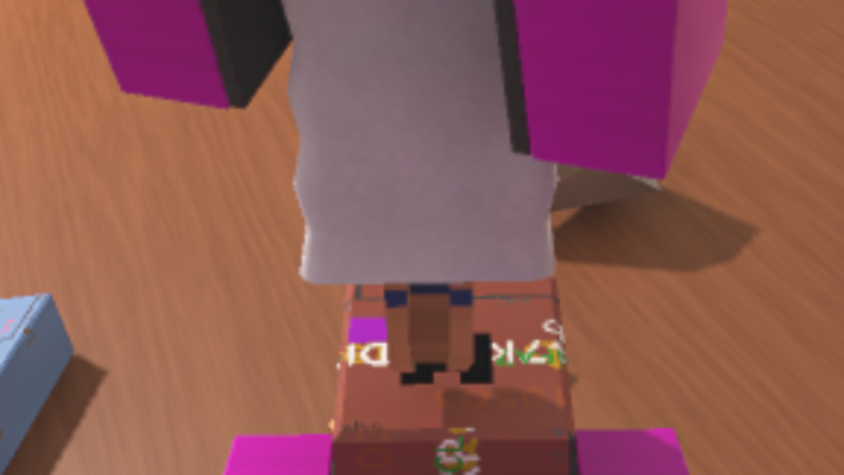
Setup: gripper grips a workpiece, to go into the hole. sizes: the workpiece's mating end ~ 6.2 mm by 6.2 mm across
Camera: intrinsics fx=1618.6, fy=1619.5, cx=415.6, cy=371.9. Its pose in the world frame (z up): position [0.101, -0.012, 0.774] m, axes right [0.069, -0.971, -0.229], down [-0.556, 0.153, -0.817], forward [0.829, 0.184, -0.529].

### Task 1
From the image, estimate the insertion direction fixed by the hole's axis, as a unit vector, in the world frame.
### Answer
[0.00, 0.20, -0.98]
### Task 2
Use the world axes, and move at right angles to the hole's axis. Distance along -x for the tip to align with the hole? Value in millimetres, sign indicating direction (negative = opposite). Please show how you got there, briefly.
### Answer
Move right ≈ 1.2 mm, along [0.07, -0.98, -0.20]
Move farther from the camera ≈ 3.2 mm, along [1.00, 0.07, 0.01]
x: 1.2 × 0.07 + 3.2 × 1.0 = 3.3 mm
Answer: -3.3
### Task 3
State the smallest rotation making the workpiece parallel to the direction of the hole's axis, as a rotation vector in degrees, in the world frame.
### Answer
[0, 0, 0]
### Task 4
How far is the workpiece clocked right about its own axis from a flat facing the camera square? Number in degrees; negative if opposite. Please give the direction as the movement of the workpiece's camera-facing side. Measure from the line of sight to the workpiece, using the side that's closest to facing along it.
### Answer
-1
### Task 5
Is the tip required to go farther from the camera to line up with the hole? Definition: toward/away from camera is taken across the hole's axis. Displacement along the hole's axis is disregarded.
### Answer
Yes
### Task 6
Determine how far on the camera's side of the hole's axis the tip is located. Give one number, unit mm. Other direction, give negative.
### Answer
3.2
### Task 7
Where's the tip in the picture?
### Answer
(430, 353)
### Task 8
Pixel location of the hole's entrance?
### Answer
(446, 358)
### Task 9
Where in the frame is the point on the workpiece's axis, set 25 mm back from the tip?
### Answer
(422, 34)
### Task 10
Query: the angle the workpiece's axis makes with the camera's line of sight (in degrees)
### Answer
57°
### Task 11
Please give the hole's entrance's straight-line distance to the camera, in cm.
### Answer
12.5 cm
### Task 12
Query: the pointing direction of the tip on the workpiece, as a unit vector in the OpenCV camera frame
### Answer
[0.03, 0.83, 0.55]
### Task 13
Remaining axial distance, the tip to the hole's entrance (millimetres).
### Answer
2.6 mm
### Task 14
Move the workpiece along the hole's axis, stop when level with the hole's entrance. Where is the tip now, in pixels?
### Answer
(431, 381)
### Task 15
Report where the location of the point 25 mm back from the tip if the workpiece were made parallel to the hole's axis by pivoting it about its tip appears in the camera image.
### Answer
(422, 35)
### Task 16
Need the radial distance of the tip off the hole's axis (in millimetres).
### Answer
3.4 mm
